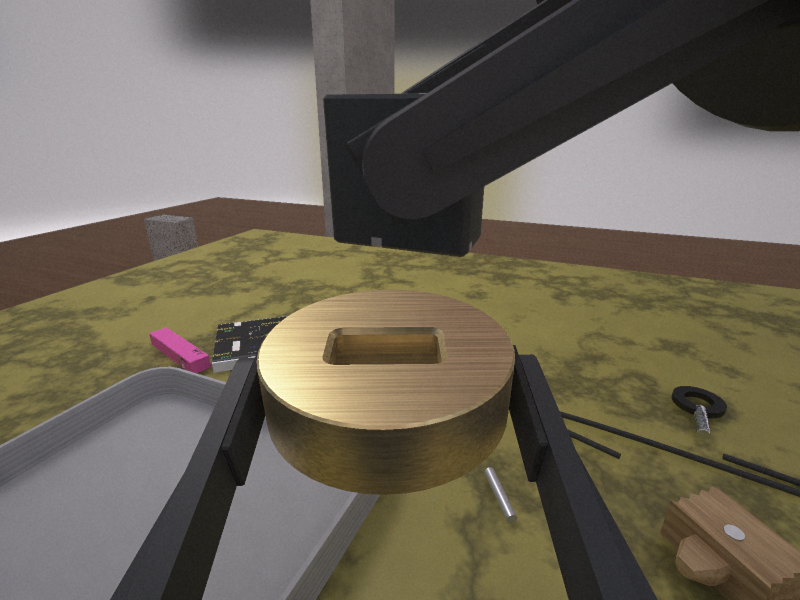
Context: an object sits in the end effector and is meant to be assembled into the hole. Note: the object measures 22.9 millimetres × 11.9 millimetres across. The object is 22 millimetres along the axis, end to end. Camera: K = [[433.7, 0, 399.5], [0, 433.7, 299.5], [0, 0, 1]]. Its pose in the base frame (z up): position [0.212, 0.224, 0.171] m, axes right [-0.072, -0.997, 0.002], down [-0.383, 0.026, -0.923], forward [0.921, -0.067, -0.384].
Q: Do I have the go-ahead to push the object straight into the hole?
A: No. Turn the object 21.4 degrees counterclockwise, as seen from its back end. Shift the object 4.6 mm left and 12.2 mm away from the camera. Then push it straight in.
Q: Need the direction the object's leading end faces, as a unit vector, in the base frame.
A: [0.05, -0.01, -1.00]
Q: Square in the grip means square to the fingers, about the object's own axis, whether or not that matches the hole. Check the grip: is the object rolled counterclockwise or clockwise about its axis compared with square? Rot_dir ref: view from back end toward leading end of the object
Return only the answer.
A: Clockwise
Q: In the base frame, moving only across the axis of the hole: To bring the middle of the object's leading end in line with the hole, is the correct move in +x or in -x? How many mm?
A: +x, 12.4 mm
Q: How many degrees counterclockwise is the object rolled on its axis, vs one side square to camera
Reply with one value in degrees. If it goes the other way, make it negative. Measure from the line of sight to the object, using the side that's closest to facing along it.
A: -20.1
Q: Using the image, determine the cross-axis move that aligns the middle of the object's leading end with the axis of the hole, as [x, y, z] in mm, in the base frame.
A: [12.4, 3.9, 0.6]
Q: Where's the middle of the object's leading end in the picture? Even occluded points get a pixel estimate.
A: (407, 239)
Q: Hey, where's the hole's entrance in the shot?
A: (385, 344)
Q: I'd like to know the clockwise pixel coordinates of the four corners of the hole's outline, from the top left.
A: (335, 330), (437, 329), (442, 360), (327, 361)
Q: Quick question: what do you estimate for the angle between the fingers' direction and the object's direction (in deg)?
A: 61.4 degrees
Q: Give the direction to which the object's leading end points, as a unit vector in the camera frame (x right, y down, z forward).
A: [0.01, 0.90, 0.43]
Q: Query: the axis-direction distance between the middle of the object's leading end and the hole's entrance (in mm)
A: 28.2 mm
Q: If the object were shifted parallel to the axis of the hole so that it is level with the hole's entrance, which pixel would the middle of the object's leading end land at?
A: (407, 376)
